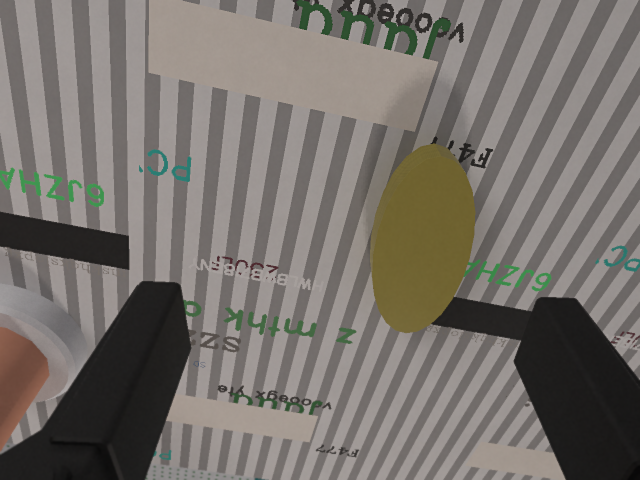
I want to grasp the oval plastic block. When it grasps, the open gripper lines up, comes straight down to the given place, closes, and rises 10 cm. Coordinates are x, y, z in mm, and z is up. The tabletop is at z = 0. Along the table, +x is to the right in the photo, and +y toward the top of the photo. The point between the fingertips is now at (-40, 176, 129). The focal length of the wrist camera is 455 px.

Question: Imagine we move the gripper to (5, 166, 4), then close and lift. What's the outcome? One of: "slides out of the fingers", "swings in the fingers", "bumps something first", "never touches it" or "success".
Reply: success

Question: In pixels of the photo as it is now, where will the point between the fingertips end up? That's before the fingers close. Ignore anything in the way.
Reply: (434, 168)

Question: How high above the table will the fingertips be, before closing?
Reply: 4 mm
